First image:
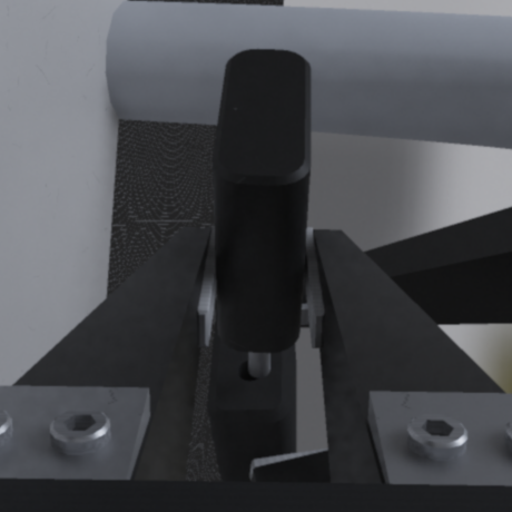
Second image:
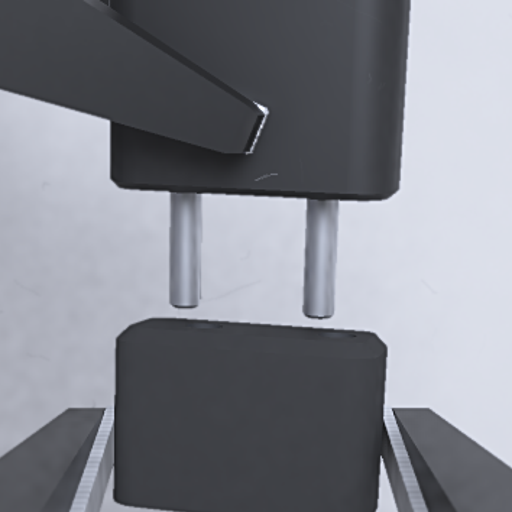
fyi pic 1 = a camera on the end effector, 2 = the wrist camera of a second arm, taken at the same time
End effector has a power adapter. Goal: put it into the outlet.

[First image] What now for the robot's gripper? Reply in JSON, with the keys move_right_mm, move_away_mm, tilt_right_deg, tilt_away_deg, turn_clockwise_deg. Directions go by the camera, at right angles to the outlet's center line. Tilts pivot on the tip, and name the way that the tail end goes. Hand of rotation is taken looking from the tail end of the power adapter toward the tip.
{"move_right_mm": -1.8, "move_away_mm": 2.6, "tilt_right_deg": -5, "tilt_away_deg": 0, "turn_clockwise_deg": -1}
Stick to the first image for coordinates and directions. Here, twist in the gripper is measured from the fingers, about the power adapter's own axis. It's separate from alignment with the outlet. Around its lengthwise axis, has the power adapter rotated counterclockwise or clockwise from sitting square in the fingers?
clockwise
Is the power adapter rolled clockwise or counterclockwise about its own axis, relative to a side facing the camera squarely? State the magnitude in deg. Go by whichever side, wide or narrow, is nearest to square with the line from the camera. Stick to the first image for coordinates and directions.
clockwise, 1.8°
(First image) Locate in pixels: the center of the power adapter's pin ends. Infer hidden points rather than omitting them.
[261, 334]
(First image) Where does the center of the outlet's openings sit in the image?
[252, 334]
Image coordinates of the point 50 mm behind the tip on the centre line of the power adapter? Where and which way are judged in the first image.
[264, 140]
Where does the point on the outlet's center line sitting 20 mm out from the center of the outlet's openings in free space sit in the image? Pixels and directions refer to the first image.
[244, 268]
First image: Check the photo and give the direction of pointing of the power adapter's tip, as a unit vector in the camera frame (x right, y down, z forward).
[-0.02, 0.75, 0.67]
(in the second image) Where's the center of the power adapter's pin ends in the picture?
[250, 311]
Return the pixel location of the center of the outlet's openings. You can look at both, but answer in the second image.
[269, 330]
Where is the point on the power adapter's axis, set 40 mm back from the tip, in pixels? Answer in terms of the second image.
[258, 5]
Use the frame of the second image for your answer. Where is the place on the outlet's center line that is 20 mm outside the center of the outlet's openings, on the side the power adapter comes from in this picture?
[275, 184]
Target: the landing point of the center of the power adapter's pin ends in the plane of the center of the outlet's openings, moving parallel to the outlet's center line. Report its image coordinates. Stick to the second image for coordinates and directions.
[249, 331]
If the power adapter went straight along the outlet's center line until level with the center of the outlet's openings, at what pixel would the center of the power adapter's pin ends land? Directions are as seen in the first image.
[262, 343]
